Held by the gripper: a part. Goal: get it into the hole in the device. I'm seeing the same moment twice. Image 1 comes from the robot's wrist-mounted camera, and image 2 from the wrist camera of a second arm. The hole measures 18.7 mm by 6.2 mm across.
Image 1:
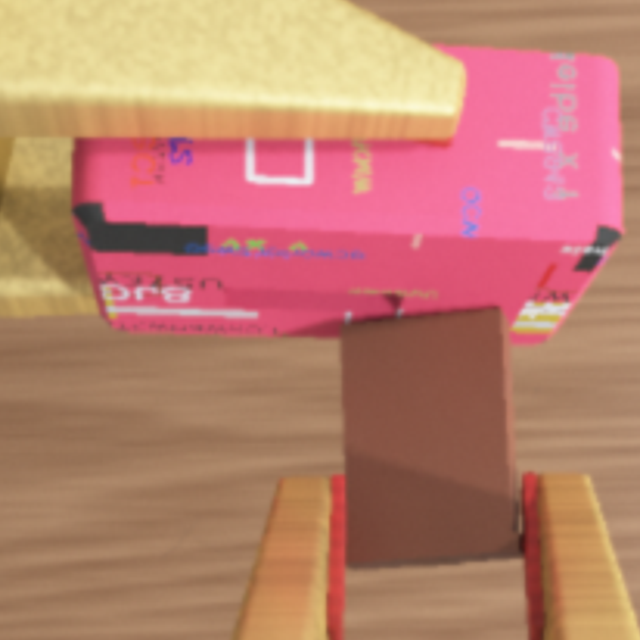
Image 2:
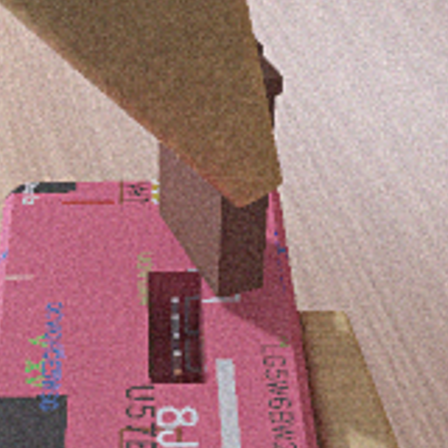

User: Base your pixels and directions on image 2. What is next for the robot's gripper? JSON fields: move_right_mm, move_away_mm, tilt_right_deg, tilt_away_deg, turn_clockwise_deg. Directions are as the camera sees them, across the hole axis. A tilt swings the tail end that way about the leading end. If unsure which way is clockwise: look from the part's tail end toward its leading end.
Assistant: {"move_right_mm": -3.5, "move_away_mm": -12.7, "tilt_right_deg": 0, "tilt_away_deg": -2, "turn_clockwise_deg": 20}

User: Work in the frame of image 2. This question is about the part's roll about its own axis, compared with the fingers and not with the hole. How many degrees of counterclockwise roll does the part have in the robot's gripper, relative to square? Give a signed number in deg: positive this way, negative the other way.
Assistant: 12
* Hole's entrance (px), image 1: [313, 301]
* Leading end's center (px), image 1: [424, 321]
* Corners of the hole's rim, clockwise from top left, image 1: [224, 287], [404, 294], [397, 314], [224, 307]
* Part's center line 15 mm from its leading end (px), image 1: [430, 455]
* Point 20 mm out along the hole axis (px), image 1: [314, 486]
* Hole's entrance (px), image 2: [176, 324]
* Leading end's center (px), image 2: [208, 250]
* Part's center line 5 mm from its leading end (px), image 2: [209, 215]
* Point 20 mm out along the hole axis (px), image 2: [177, 171]
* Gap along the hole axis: 0.4 mm
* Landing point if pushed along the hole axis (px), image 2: [208, 253]
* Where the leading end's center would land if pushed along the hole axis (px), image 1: [424, 318]
